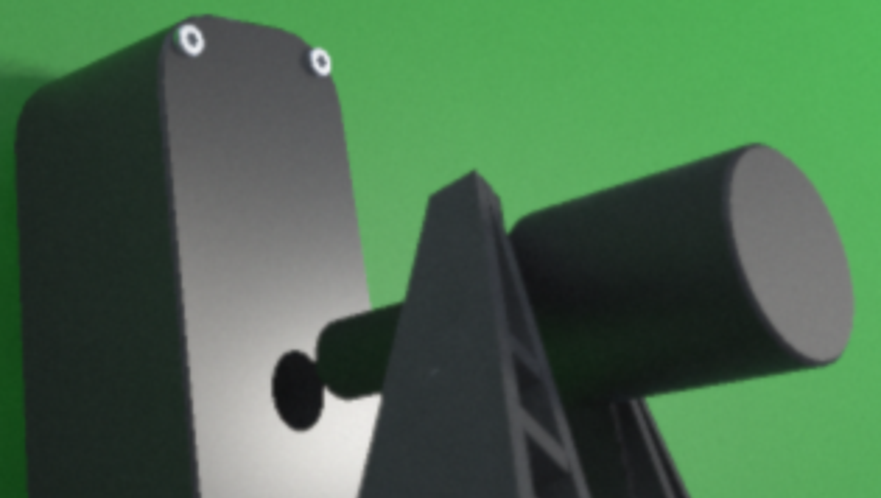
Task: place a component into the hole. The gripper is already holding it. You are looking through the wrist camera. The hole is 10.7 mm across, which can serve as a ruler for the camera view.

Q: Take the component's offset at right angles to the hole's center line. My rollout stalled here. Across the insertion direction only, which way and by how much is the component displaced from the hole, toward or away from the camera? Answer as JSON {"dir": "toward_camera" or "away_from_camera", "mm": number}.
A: {"dir": "toward_camera", "mm": 12.6}
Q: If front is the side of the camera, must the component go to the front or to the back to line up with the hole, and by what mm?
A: To the back, 12.6 mm.
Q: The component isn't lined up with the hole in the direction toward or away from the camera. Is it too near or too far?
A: Too near
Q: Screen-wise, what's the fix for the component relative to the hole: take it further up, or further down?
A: Take it further down on the screen.
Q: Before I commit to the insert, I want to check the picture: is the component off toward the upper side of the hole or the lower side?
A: It's off toward the upper side in the picture.
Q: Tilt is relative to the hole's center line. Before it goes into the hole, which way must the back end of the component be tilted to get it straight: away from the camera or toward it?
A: The back end must be tilted 7° away from the camera.
